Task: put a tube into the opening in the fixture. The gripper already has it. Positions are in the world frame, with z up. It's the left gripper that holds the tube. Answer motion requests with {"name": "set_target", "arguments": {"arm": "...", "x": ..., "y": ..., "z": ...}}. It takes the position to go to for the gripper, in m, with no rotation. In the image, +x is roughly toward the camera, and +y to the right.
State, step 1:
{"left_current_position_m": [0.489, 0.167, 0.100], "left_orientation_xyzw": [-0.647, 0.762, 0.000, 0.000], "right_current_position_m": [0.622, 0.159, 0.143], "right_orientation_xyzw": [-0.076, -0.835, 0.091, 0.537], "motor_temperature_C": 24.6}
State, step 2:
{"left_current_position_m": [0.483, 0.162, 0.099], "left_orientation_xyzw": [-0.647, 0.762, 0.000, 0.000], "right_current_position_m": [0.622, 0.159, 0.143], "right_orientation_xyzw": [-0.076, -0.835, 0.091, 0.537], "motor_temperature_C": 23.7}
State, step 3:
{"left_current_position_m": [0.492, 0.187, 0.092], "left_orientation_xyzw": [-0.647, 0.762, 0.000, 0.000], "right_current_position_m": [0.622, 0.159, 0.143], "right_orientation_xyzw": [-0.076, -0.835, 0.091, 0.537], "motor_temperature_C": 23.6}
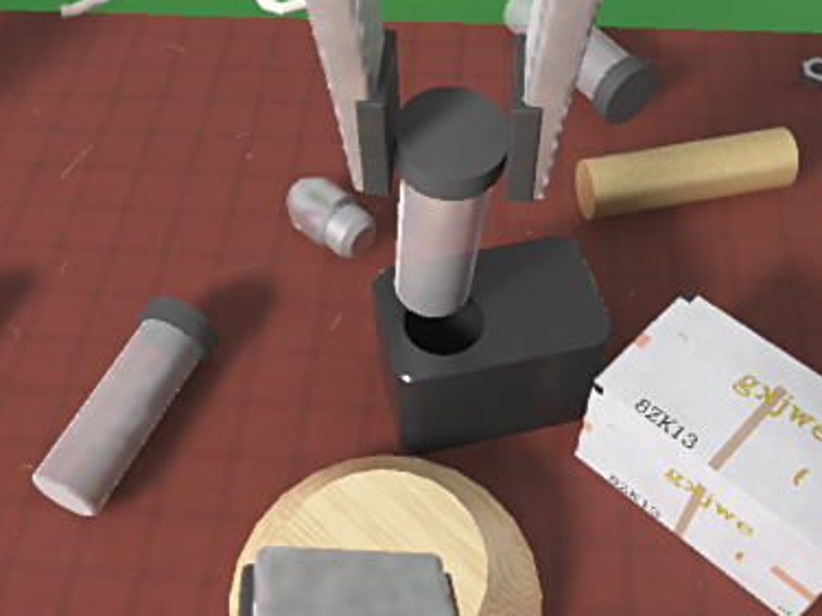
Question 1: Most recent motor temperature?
23.6 C
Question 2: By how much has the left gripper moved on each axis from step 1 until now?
[0.003, 0.020, -0.008]
